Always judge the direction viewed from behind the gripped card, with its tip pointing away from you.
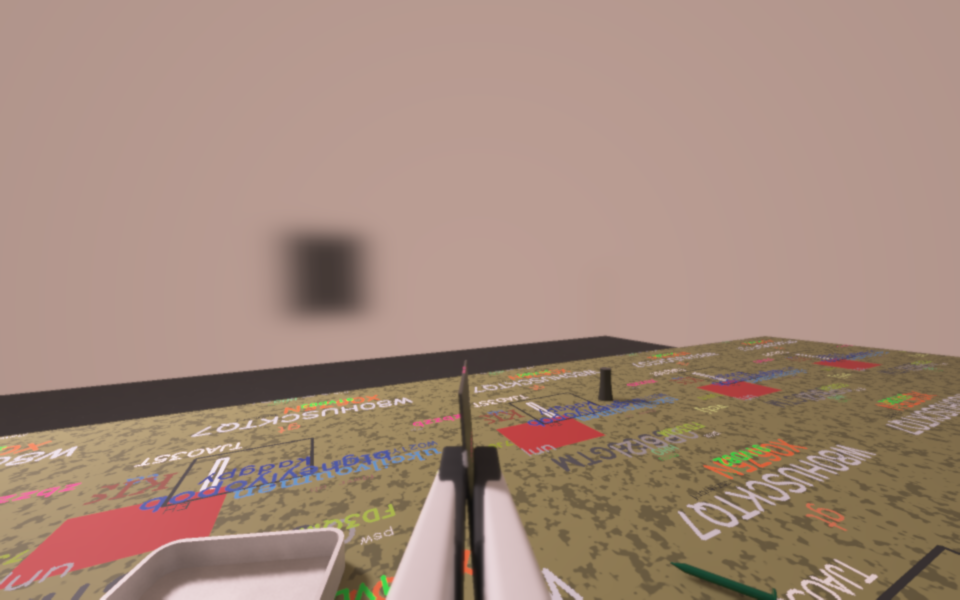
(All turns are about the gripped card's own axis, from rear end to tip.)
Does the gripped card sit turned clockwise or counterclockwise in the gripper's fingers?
Counterclockwise

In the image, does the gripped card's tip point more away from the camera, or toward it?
Away
